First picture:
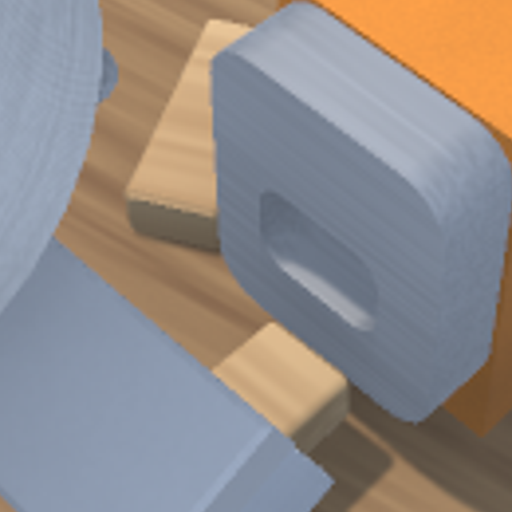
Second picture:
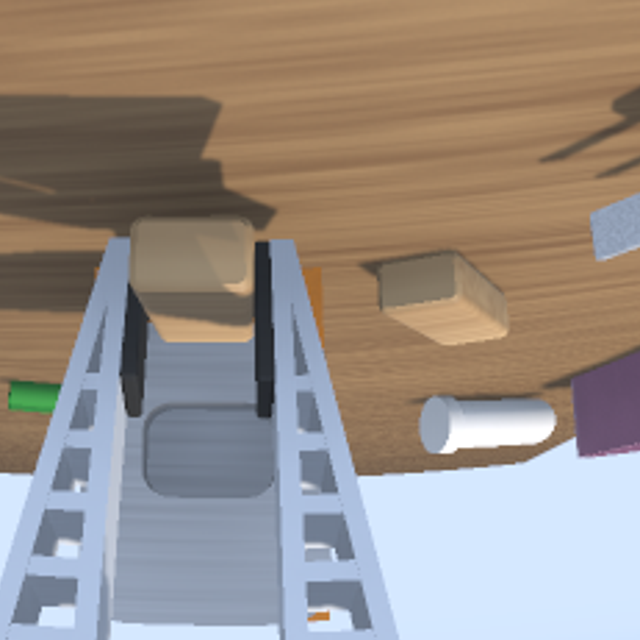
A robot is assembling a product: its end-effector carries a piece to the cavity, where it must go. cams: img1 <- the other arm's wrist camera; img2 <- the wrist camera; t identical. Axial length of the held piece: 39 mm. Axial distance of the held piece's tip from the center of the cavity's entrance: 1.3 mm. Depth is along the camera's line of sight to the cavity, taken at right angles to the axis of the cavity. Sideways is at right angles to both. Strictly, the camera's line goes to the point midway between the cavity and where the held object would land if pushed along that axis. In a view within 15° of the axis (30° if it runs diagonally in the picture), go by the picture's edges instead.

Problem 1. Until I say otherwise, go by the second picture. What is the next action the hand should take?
Move the piece 21.8 mm down in the image. Then push it straight in.
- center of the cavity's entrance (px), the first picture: [317, 261]
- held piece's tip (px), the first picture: [312, 366]
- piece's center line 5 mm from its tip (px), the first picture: [286, 388]
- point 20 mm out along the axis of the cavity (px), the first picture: [199, 356]
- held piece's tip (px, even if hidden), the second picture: [206, 313]
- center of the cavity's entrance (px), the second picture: [209, 450]
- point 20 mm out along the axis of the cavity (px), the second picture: [206, 438]
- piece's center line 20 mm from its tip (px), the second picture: [199, 286]
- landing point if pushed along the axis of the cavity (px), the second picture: [206, 315]
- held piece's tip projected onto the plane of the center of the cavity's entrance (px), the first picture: [318, 360]
